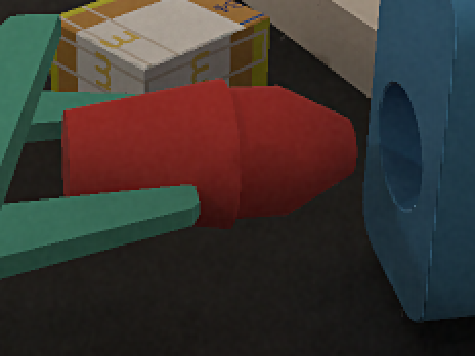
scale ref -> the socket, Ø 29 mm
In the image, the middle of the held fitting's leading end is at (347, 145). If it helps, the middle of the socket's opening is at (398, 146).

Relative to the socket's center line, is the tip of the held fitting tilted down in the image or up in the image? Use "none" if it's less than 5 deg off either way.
none
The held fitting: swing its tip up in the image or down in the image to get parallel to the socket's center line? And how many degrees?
Up, 1.4 deg
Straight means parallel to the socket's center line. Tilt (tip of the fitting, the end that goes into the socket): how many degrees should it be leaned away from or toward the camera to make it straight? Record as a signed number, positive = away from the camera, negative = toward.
-2.2°
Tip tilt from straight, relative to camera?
2.2° away from the camera.
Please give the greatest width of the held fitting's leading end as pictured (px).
58 px
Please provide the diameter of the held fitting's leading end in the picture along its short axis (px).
18 px
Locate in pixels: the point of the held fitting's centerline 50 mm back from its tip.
(127, 158)
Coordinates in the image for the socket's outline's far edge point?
(379, 147)
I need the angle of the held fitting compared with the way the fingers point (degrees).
4.0 deg
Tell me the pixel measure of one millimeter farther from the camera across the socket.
1.4
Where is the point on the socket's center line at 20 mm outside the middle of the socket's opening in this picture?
(315, 153)
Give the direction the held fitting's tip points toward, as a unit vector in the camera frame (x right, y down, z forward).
[0.98, -0.02, 0.22]
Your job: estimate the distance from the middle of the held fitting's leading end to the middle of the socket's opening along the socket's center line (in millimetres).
13.4 mm
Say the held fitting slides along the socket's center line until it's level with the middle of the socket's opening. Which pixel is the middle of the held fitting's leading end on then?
(403, 141)
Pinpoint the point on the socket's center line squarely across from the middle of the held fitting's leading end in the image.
(342, 150)
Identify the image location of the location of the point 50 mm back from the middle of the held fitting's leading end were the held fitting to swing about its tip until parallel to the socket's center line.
(126, 164)
